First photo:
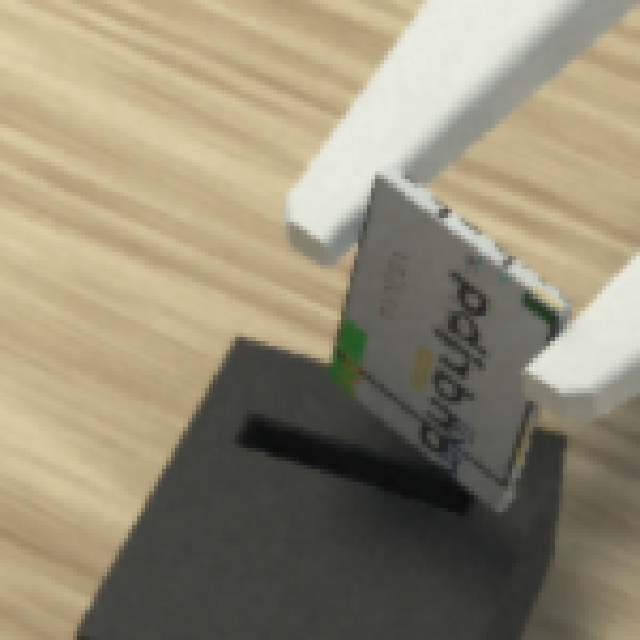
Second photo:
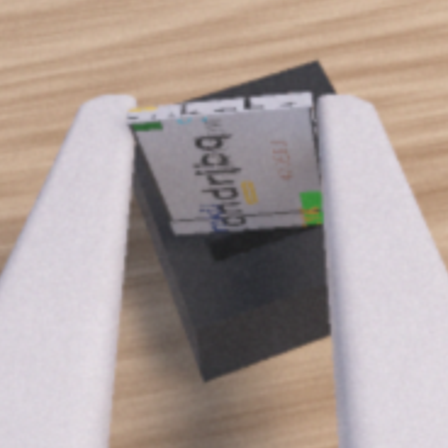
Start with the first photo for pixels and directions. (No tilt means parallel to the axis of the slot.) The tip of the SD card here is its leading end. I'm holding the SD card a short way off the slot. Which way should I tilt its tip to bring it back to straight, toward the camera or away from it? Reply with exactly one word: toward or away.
toward
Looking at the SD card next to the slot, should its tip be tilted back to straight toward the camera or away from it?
Its tip should be tilted back toward the camera.
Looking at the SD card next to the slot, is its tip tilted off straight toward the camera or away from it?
Its tip is tilted off away from the camera.
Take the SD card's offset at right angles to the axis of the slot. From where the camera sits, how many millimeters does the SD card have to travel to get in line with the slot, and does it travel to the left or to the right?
6 mm, to the left
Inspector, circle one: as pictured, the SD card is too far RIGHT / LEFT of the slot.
Right
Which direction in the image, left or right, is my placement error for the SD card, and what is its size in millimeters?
Right, 6 mm
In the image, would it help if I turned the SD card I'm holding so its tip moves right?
Yes
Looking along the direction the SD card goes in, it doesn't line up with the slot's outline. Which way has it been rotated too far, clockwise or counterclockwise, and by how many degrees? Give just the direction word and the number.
clockwise 20
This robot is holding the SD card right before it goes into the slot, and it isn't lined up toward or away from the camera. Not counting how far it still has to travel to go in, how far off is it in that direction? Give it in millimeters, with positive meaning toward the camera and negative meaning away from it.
+1 mm
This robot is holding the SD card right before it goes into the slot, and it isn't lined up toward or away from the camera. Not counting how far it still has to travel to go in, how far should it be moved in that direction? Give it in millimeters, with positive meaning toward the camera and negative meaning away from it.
-1 mm
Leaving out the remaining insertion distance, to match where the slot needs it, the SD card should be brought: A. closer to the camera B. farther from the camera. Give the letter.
B
